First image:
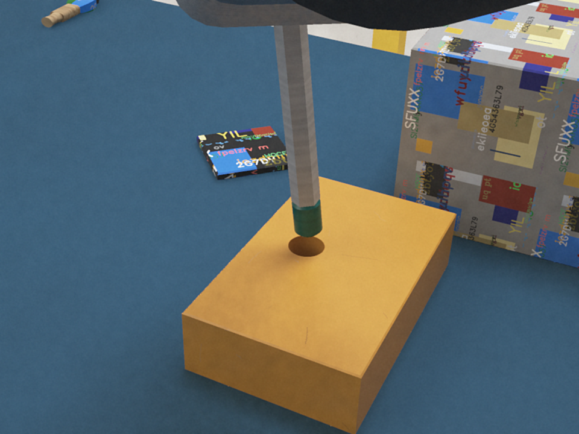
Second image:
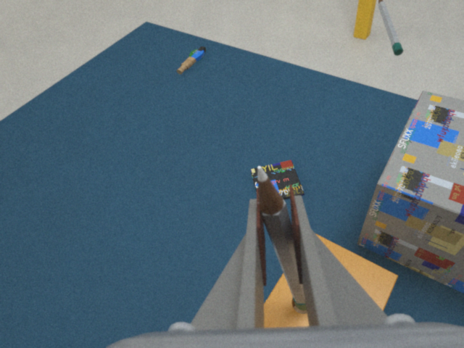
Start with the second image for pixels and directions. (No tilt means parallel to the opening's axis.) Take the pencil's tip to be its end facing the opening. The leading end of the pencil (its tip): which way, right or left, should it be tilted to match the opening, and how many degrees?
Left, 7°

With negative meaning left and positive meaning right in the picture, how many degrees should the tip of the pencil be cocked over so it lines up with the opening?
-7°

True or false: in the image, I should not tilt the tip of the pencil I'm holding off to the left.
False

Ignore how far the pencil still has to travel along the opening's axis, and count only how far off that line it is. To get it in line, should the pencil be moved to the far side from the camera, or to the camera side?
To the far side from the camera, 2 mm.

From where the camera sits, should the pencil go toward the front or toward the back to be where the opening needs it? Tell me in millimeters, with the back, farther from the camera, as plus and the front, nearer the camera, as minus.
+2 mm

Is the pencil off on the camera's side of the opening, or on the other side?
the camera's side
